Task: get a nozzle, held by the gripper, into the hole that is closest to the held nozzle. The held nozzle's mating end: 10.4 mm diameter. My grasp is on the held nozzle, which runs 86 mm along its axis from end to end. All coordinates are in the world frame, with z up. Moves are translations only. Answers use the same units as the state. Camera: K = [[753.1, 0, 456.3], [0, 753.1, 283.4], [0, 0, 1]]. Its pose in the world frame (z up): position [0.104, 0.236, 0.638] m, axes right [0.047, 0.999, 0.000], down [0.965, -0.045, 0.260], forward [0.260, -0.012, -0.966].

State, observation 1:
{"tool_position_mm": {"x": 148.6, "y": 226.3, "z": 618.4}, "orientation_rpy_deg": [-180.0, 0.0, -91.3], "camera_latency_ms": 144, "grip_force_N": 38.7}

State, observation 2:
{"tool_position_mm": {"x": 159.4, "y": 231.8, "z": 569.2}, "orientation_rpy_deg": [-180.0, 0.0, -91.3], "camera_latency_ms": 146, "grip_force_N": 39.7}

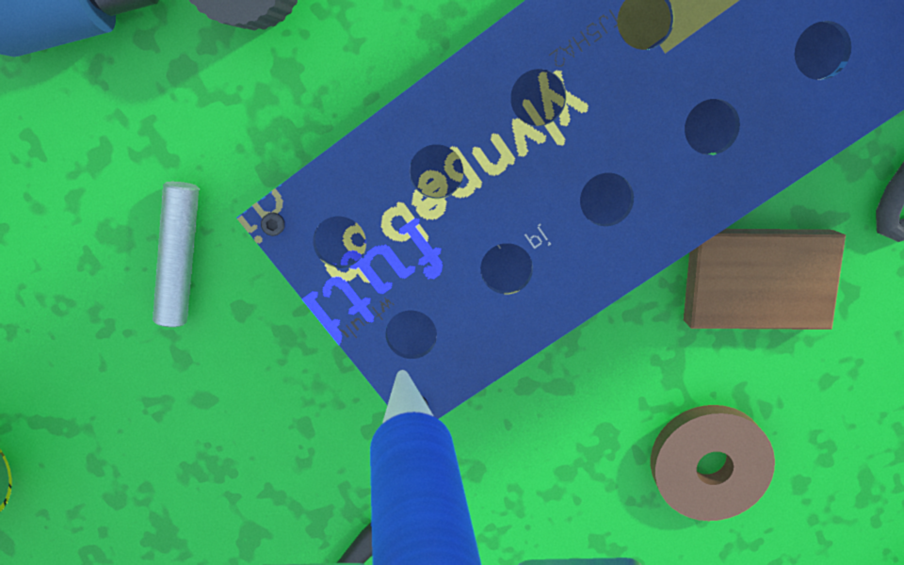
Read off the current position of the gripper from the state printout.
{"x": 159.4, "y": 231.8, "z": 569.2}
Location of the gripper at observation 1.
{"x": 148.6, "y": 226.3, "z": 618.4}
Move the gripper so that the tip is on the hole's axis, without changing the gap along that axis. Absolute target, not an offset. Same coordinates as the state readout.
{"x": 160.6, "y": 231.8, "z": 569.2}
